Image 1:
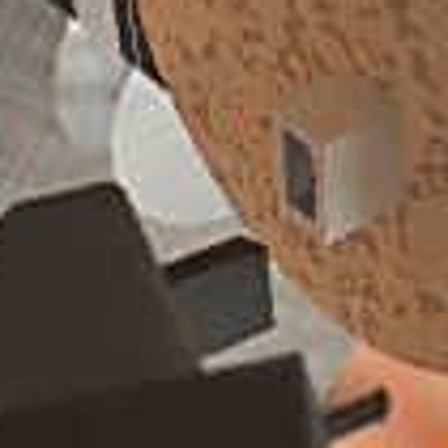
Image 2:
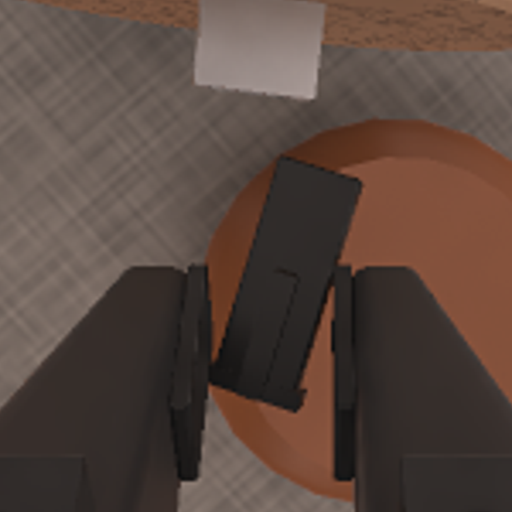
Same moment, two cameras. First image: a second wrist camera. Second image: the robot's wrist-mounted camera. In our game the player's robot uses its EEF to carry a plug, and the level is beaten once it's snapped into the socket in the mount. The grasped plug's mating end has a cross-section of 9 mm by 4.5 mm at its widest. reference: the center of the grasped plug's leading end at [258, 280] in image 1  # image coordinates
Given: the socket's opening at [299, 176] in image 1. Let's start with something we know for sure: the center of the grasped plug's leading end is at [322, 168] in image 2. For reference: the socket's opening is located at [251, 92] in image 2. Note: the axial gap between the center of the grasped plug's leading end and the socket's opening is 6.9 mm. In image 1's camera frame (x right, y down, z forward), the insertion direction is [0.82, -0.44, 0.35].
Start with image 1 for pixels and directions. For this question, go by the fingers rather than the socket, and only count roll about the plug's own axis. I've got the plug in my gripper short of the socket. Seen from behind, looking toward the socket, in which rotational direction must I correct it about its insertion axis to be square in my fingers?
Clockwise
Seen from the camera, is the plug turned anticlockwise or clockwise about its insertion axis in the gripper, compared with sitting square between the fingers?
Anticlockwise
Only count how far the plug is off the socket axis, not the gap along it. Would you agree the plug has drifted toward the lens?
No
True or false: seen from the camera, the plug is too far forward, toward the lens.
False
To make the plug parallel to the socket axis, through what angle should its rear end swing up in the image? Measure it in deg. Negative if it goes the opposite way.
-6
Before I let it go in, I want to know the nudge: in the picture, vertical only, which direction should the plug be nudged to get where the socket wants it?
Up
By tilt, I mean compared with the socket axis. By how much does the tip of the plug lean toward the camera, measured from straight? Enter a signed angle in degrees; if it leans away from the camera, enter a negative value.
-10°
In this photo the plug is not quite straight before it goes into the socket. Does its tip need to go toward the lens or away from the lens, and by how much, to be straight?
Toward the lens, 10°
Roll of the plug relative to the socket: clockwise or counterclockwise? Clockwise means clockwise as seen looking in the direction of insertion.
counterclockwise
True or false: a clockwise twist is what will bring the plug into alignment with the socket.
True
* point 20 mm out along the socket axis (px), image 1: [123, 270]
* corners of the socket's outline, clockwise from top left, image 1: [282, 127], [313, 150], [316, 225], [286, 201]
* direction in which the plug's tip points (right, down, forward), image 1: [0.81, -0.31, 0.50]
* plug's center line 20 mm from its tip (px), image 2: [266, 350]
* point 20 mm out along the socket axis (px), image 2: [229, 280]
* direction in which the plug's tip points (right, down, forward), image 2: [0.30, -0.95, -0.02]
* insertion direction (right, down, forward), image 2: [0.12, -0.99, -0.09]
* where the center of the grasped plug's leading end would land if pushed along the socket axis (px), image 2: [330, 101]
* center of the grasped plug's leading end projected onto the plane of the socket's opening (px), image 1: [314, 249]
